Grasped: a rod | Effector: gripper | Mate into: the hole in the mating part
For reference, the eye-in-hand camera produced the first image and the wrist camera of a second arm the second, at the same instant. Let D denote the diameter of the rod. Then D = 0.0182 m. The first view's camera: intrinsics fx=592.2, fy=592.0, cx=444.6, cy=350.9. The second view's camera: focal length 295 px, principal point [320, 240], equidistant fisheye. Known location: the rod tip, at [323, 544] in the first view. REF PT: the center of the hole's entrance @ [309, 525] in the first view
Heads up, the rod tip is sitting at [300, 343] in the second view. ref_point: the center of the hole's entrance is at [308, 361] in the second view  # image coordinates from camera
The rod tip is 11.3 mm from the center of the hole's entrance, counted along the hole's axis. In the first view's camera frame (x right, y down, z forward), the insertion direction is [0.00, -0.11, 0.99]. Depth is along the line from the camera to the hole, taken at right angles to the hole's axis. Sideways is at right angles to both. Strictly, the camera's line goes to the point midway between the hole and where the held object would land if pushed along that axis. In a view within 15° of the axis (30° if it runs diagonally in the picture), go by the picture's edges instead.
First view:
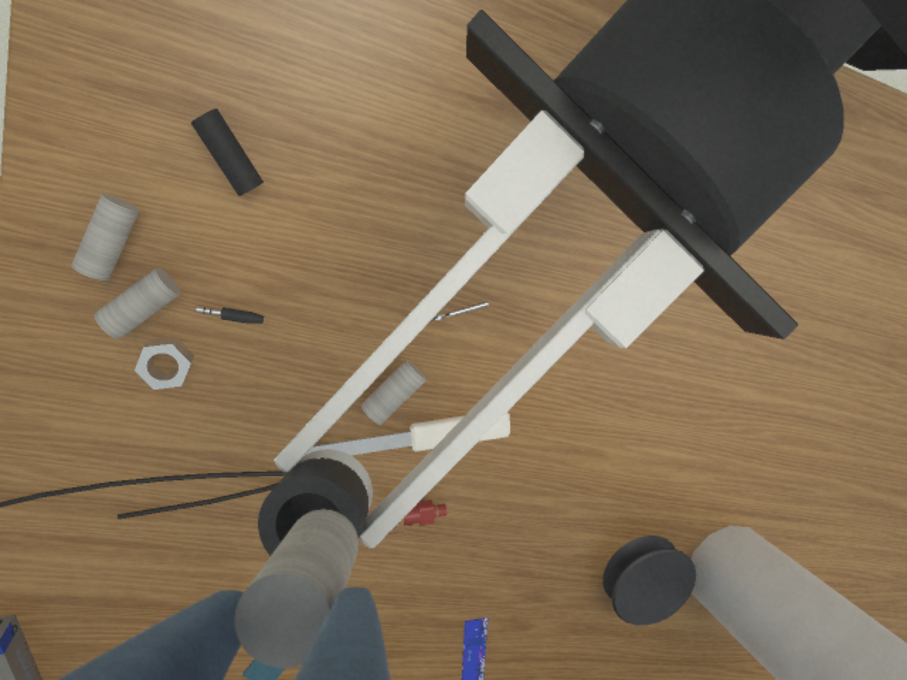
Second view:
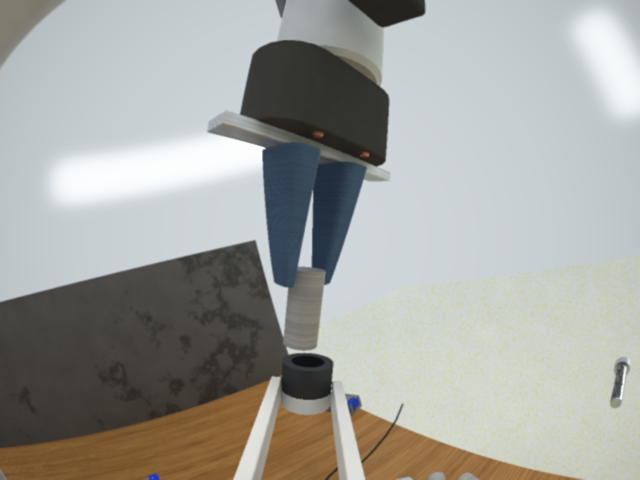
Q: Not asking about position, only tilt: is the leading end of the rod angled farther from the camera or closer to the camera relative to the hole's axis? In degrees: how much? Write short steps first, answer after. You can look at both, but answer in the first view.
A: If it were straight, the rod would be seen about 27° from end-on
It's seen about 22° from end-on
Its back end leans 27 - 22 = 5° closer to the camera, so its leading end points farther from the camera
Final answer: farther, 5°
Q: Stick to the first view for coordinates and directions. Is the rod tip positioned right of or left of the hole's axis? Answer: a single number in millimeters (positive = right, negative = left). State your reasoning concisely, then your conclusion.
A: Leading end at [323, 544], hole at [309, 525]
Gap along the axis ≈ 11.3 mm
Pushed straight in, it lands at [331, 526]
Its miss has a component of 20.6 px right
Scale that way ≈ 3.63 px/mm
Offset = 20.6 / 3.63 = 5.7 mm
Final answer: 5.7
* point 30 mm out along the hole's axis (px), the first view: [278, 578]
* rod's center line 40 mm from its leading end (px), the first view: [283, 619]
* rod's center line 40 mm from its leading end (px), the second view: [307, 270]
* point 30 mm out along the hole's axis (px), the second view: [311, 309]
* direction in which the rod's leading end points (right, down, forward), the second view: [-0.11, 0.99, 0.03]
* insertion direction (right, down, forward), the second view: [-0.07, 1.00, -0.04]
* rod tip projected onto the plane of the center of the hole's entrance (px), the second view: [299, 363]
